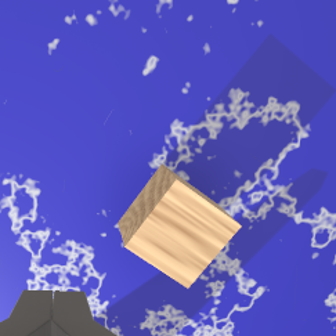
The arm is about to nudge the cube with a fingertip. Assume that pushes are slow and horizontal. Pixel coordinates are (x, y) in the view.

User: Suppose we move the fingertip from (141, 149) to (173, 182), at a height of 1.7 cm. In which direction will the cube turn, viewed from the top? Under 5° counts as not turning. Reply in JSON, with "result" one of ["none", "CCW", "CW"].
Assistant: {"result": "CW"}
